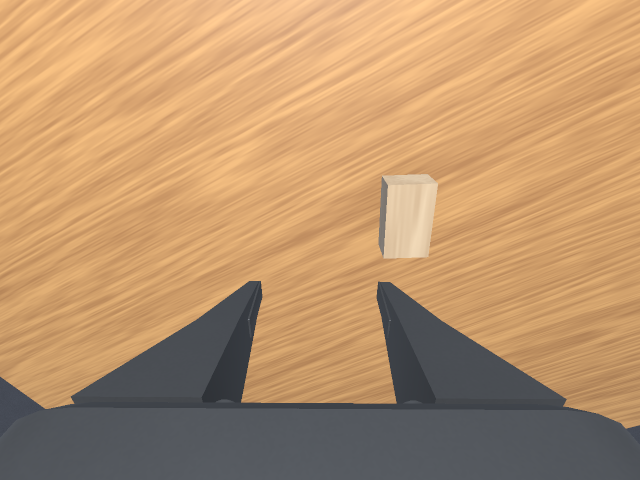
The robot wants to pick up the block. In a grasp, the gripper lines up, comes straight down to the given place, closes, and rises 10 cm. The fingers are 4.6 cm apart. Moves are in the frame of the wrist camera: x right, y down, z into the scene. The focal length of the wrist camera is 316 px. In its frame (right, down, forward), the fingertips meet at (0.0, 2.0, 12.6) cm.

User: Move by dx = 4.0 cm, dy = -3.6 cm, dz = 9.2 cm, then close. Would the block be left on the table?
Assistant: Yes
